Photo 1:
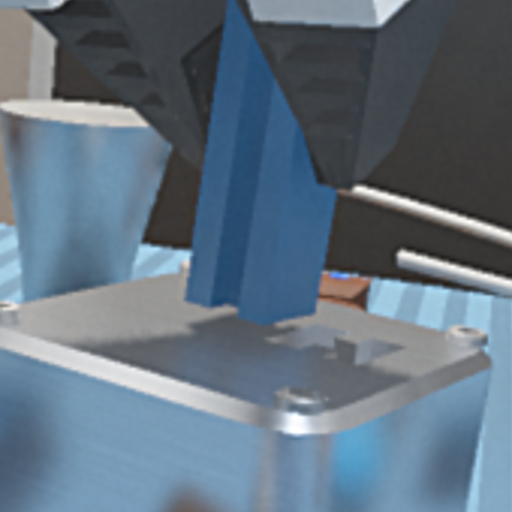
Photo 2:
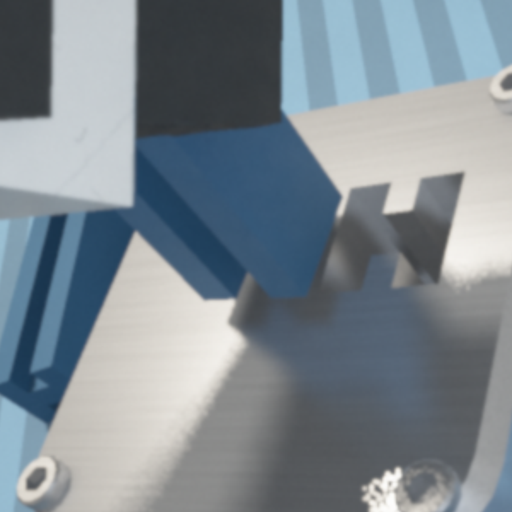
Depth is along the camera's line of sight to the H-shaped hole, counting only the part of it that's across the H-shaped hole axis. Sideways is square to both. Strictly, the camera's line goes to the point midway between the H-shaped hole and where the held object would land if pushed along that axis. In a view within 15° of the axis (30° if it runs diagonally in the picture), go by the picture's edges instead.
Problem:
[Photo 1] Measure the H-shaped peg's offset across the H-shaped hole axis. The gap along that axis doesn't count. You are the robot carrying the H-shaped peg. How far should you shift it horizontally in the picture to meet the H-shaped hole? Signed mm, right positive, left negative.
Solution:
+12.9 mm
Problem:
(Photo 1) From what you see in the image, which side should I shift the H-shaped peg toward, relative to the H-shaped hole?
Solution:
The right
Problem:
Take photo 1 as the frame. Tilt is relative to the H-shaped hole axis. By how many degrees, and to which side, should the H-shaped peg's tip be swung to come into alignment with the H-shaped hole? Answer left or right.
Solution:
2.2 degrees, right
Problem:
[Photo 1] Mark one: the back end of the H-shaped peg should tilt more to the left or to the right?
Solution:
left
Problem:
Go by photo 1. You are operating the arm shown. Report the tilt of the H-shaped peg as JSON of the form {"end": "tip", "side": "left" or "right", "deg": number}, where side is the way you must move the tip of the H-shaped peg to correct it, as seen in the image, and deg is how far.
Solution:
{"end": "tip", "side": "right", "deg": 2.2}
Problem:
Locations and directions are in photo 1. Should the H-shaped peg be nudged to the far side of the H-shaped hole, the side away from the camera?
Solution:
No
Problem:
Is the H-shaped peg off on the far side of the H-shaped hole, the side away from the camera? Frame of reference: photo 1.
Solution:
Yes
